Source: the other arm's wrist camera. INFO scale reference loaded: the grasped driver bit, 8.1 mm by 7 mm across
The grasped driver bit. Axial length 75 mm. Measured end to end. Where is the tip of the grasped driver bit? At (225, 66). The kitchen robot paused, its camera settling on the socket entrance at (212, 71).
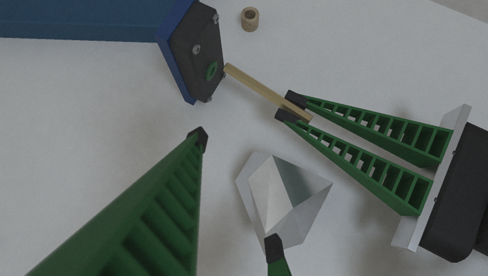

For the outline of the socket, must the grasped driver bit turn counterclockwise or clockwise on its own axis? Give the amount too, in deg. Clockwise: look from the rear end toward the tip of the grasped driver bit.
Can't tell exactly from this view: somewhere between 12° clockwise and 31° counterclockwise. A closer look or another angle would help.
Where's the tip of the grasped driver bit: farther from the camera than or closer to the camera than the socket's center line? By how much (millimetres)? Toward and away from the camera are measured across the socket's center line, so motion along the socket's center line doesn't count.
Hard to tell from this view: somewhere between 8.0 mm closer and 3.0 mm farther. A closer look or another angle would help.
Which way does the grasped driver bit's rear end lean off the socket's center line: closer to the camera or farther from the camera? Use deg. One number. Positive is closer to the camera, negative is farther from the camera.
2
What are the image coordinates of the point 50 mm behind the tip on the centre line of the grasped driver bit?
(281, 102)
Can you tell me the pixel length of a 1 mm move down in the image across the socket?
1.3
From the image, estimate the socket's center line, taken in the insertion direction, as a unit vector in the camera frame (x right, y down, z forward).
[-0.88, -0.45, 0.14]
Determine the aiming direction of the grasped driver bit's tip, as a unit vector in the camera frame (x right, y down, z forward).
[-0.82, -0.55, 0.16]
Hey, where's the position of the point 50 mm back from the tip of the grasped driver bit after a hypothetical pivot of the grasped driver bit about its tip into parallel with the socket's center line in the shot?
(285, 95)
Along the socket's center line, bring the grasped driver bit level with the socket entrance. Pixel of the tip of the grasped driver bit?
(216, 62)
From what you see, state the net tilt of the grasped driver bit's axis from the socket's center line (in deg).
7°
